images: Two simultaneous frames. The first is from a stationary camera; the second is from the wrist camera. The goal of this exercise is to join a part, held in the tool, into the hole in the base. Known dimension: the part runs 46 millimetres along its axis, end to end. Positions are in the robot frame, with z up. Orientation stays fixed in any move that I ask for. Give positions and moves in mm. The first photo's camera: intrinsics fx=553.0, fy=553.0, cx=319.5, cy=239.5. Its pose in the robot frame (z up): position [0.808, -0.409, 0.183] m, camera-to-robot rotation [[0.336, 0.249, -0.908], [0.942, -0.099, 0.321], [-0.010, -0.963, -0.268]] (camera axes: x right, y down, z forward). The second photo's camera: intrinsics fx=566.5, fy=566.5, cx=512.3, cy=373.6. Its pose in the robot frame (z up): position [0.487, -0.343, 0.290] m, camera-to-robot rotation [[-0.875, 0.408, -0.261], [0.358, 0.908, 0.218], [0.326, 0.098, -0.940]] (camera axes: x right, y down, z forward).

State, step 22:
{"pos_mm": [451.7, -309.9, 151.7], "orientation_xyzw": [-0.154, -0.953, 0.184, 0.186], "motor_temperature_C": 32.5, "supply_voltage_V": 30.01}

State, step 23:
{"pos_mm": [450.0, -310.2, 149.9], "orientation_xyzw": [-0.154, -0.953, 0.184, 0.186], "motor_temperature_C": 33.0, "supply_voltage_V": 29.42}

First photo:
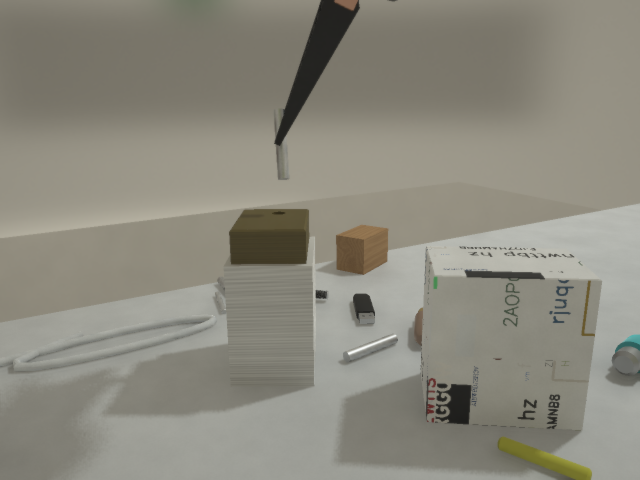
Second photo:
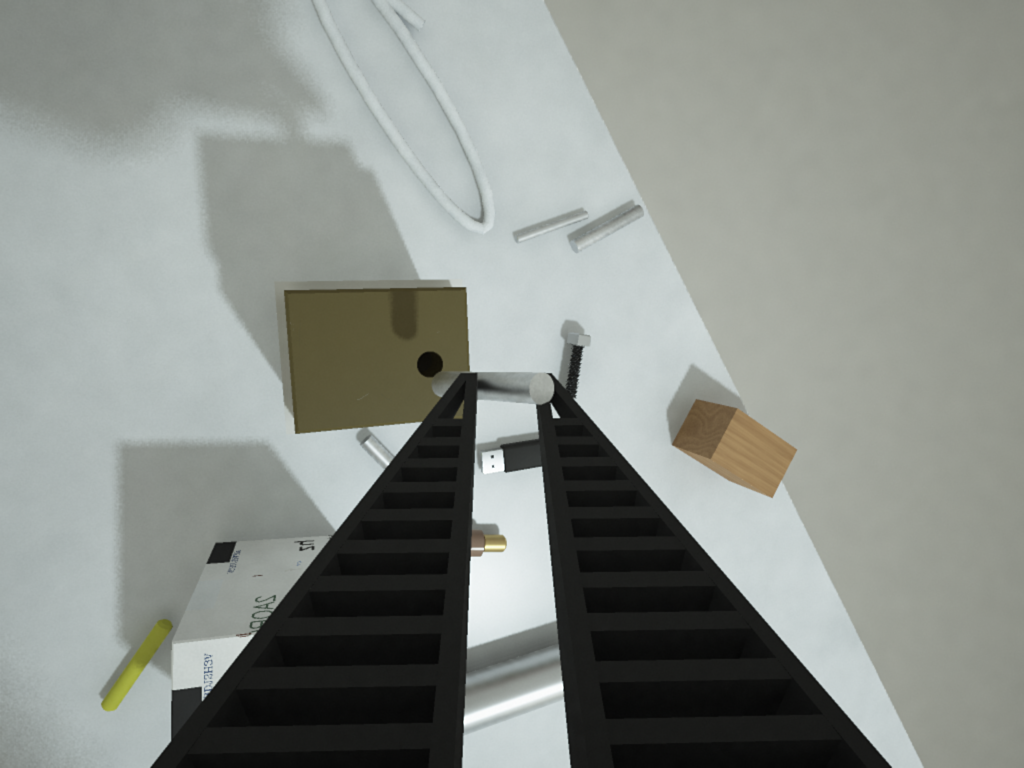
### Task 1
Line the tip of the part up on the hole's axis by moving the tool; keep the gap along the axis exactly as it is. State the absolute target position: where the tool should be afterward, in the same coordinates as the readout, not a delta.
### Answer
[447.9, -313.7, 149.9]

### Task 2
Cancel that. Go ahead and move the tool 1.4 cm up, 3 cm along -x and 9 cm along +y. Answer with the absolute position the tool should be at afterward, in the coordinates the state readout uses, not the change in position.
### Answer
[420.0, -220.2, 163.9]

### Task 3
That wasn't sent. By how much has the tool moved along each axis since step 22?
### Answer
[-1.7, -0.3, -1.8]
